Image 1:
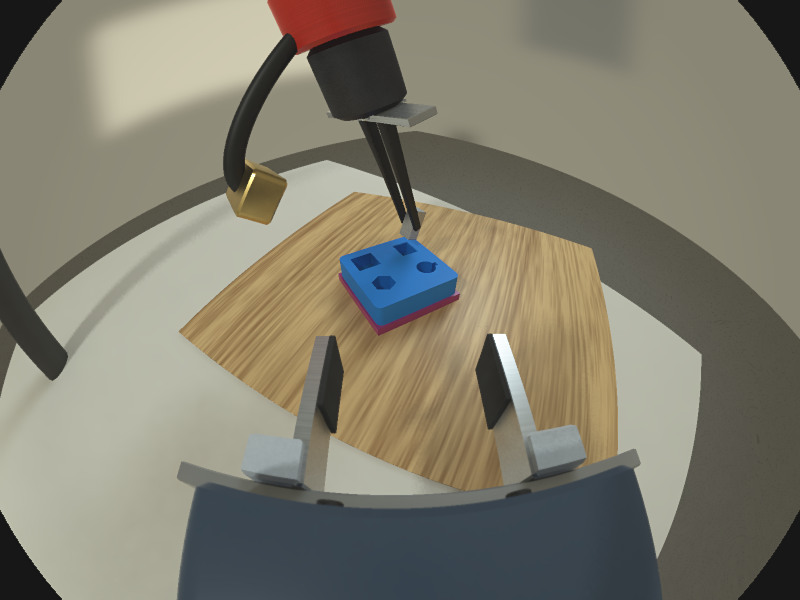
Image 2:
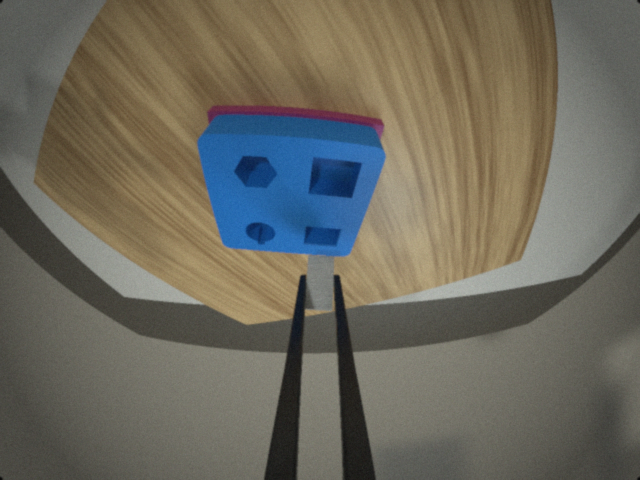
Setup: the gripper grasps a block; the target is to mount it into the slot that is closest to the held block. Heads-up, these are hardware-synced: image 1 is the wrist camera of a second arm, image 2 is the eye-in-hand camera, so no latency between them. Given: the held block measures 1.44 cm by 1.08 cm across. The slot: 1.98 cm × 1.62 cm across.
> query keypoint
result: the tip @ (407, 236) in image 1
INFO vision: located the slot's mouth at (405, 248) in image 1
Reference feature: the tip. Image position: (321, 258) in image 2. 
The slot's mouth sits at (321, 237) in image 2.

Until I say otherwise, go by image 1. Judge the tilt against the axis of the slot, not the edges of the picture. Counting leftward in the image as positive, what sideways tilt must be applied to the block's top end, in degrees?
17°
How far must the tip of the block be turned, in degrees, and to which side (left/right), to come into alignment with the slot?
17 degrees, right
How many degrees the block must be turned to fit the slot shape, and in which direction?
7° clockwise
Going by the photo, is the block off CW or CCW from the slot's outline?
It's off 7° CCW.
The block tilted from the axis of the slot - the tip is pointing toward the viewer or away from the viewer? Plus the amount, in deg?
Toward, 11°
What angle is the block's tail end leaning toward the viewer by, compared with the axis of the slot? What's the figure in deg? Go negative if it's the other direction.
-11
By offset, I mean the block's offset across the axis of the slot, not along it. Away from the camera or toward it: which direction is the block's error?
Away from the camera.
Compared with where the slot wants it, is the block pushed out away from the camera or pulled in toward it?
Pushed out
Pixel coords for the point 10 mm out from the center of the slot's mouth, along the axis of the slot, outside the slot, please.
(405, 240)
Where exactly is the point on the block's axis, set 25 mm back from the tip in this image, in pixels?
(415, 213)
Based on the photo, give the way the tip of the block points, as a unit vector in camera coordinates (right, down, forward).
[-0.30, 0.80, 0.51]
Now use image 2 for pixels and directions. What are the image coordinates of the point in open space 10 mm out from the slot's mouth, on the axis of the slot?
(321, 251)
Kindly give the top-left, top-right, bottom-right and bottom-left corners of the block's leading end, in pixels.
(308, 255), (334, 256), (333, 260), (309, 259)
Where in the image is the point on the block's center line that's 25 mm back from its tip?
(319, 301)
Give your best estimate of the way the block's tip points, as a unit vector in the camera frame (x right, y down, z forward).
[0.05, -0.95, 0.30]
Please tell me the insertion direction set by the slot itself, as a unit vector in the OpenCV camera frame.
[0.00, -0.79, 0.61]
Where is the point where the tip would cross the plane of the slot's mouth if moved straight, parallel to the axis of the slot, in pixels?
(321, 240)
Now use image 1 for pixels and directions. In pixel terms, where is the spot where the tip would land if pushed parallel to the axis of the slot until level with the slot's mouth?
(407, 247)
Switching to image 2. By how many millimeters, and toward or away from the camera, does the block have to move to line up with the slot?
2.7 mm toward the camera.
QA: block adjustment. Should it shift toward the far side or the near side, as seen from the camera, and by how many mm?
Near side, 2.7 mm
